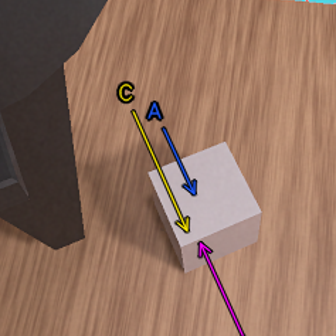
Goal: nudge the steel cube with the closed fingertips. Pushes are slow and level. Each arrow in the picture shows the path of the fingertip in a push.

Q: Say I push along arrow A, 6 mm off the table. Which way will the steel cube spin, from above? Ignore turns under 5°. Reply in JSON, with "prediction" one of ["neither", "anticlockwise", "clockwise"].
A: {"prediction": "neither"}
